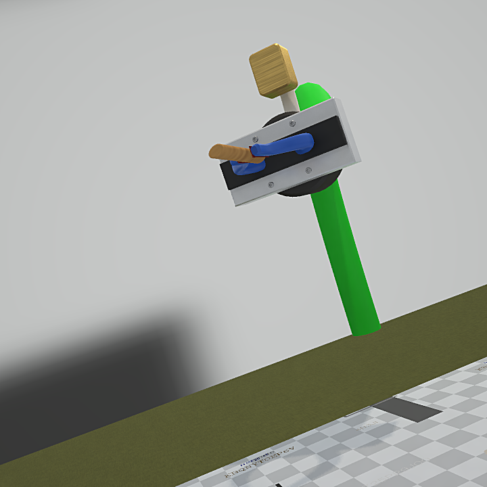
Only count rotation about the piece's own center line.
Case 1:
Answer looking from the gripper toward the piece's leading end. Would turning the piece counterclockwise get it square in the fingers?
yes

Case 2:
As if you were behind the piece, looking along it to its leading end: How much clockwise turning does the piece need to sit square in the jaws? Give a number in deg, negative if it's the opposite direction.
-19
